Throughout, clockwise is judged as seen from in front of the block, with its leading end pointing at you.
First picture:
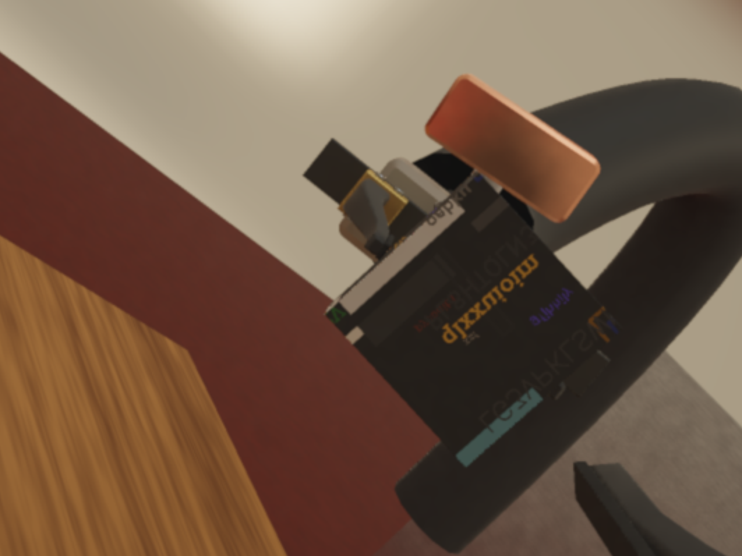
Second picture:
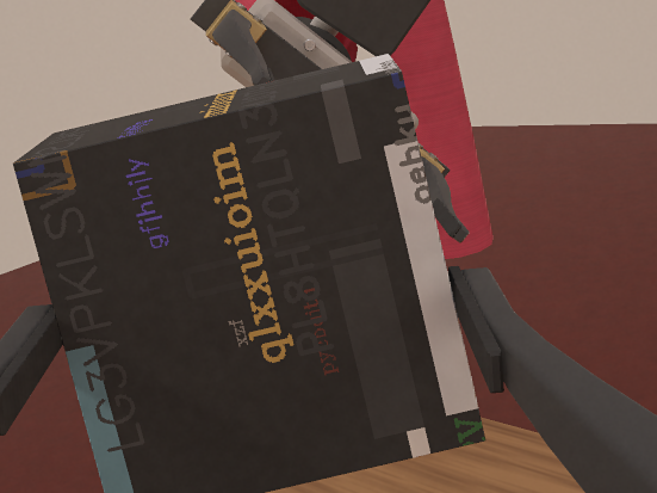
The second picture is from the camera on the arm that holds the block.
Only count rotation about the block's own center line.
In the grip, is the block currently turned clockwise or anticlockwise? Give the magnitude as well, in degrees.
clockwise, 9 degrees
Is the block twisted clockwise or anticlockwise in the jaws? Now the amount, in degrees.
clockwise, 9 degrees
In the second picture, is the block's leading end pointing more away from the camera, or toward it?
away
